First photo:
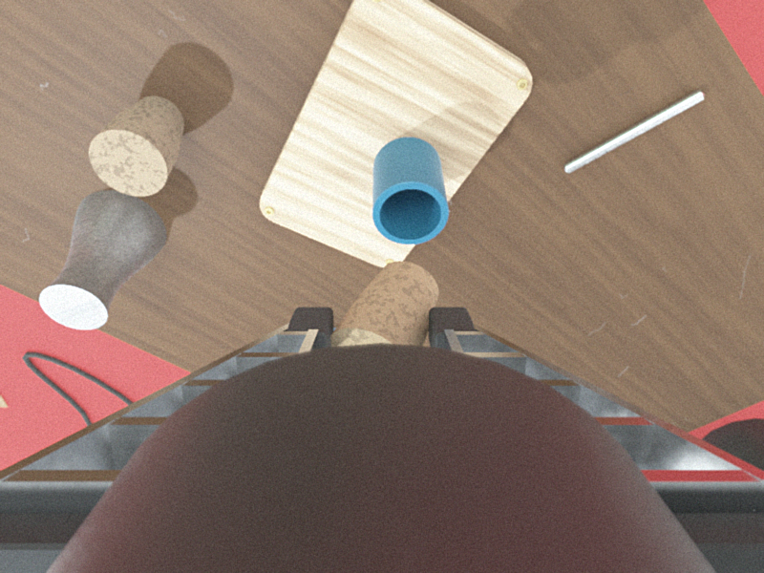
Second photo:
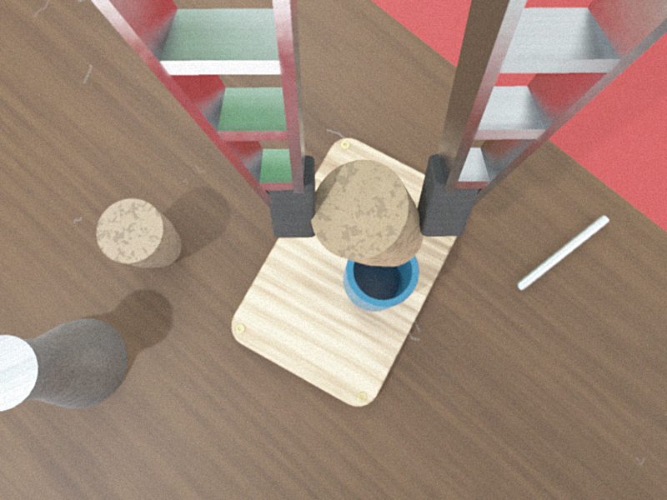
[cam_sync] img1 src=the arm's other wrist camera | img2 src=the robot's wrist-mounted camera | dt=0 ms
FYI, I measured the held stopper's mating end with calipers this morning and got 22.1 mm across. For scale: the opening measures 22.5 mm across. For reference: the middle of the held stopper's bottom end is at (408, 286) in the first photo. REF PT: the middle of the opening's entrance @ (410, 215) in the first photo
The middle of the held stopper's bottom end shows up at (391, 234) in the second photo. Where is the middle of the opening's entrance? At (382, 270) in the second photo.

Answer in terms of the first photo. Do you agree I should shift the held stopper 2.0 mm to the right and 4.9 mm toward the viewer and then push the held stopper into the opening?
Not yet. That move goes the wrong way. Tilt the held stopper's back end 22° to the right, pivoting on its leading end. Move the held stopper 2.0 mm to the right and 4.9 mm away from the viewer. Then push it straight in.
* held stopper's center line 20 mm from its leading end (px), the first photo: (383, 332)
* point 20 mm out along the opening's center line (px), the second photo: (389, 262)
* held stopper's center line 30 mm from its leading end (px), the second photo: (358, 209)
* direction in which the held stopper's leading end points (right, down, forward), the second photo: [0.37, 0.16, 0.92]
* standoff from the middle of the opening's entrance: 43.0 mm
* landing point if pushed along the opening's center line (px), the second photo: (375, 258)
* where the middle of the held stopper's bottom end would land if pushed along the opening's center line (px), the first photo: (404, 204)

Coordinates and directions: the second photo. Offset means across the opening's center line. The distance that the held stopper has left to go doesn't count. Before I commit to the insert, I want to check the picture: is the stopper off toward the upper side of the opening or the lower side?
It's off toward the upper side in the picture.

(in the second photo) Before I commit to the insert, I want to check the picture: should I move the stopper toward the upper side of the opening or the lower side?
Move it toward the lower side in the picture.

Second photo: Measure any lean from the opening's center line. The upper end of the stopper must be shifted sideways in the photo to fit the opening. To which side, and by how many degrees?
Right, 22°

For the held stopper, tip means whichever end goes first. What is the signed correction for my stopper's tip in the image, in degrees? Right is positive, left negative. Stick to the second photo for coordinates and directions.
-22°
